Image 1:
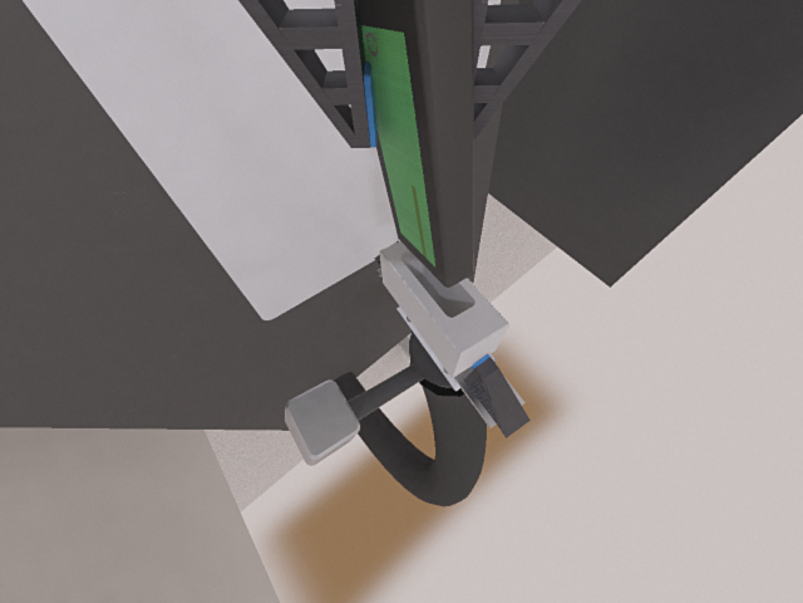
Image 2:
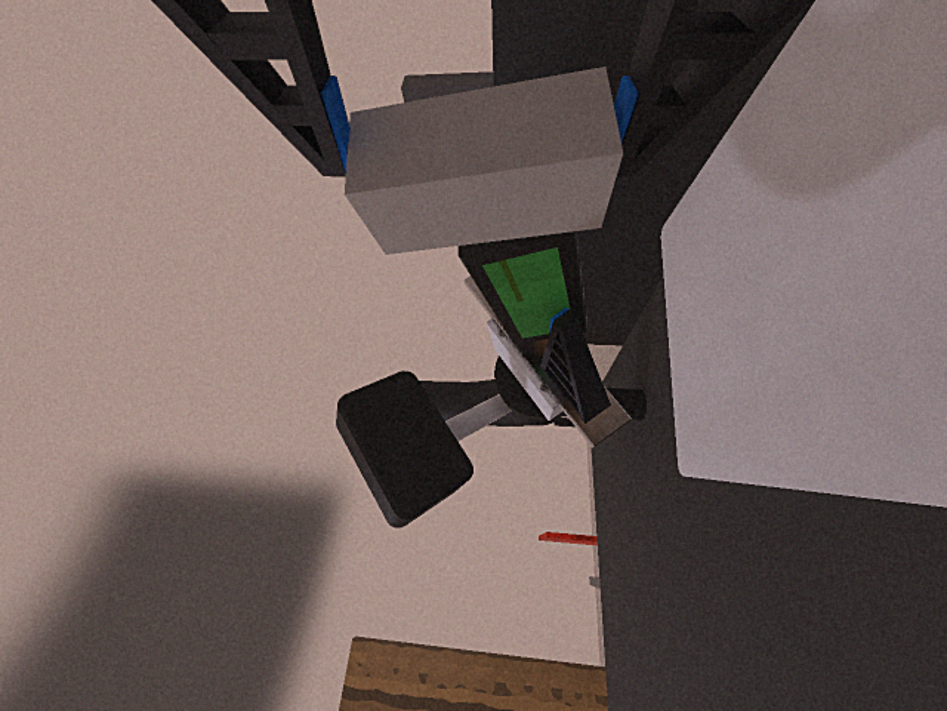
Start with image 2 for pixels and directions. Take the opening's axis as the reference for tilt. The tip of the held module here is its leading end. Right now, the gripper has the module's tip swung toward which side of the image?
Left

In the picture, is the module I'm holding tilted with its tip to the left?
Yes

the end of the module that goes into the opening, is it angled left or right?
left

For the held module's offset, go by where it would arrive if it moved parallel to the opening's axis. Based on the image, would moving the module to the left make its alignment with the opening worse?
No

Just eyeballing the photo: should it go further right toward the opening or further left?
It should go further left.

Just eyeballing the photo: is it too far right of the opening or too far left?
It's too far right.

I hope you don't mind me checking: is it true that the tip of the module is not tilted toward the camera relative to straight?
Yes

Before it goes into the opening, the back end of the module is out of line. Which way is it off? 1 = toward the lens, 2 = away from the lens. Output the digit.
1
